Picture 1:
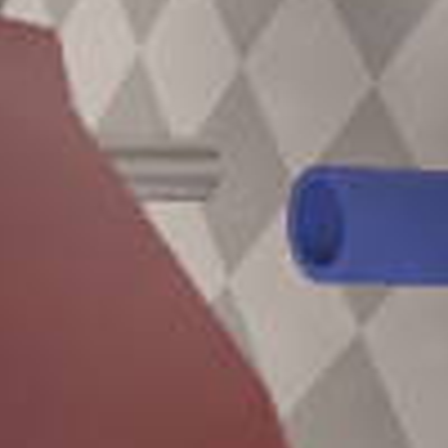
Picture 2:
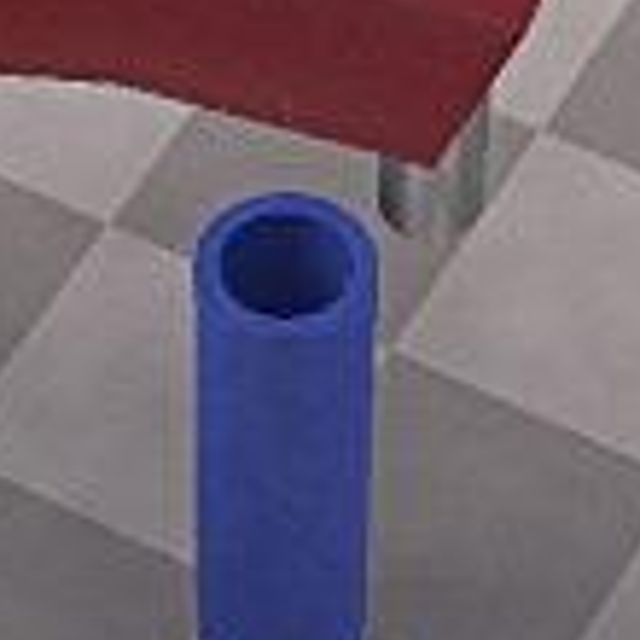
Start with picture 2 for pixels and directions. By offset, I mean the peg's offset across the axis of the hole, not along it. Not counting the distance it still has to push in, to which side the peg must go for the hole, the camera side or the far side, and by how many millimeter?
To the far side, 1.2 mm.

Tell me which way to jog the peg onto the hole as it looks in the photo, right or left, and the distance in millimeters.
Left, 8.1 millimeters
